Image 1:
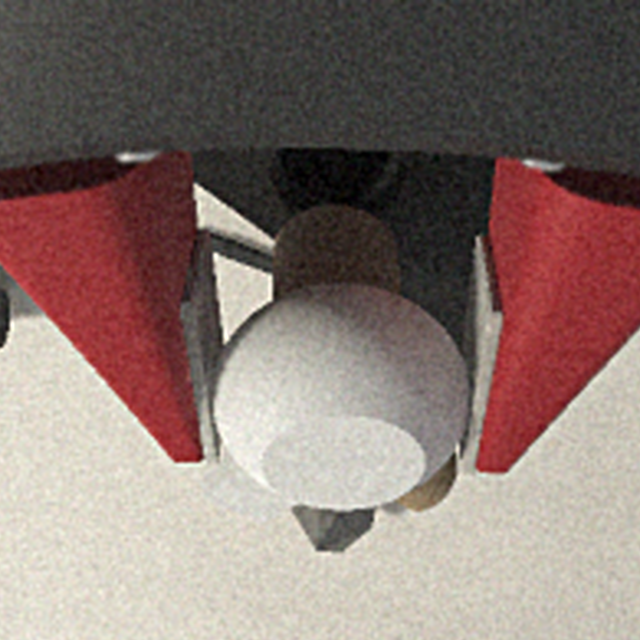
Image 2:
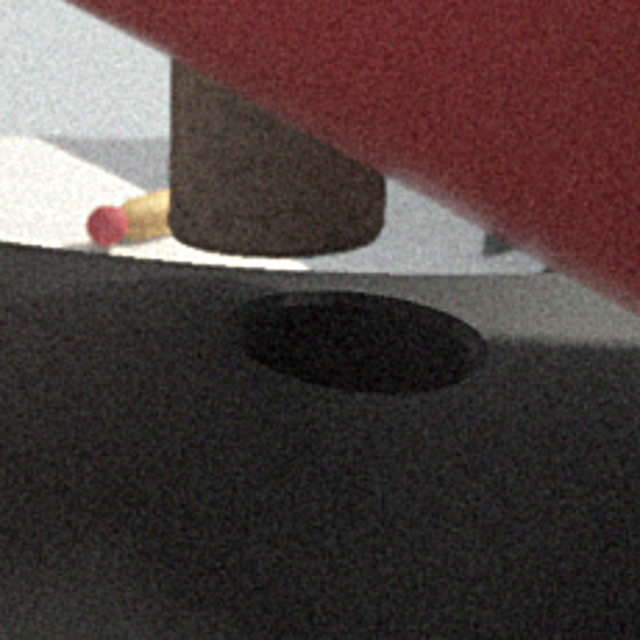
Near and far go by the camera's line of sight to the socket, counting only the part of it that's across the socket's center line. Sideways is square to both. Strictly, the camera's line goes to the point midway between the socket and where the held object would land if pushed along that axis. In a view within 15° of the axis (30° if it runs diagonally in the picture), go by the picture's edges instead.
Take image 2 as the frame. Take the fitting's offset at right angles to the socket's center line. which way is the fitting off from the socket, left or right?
left

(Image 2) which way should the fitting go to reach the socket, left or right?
right

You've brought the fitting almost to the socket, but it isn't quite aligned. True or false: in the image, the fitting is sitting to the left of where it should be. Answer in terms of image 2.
True

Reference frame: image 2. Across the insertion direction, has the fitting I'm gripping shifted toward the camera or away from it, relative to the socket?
It has shifted away from the camera.

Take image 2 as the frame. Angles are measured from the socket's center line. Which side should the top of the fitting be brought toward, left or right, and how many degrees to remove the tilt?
Right, 5°

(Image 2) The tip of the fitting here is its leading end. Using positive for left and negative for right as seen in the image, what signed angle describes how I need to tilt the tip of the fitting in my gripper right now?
5°
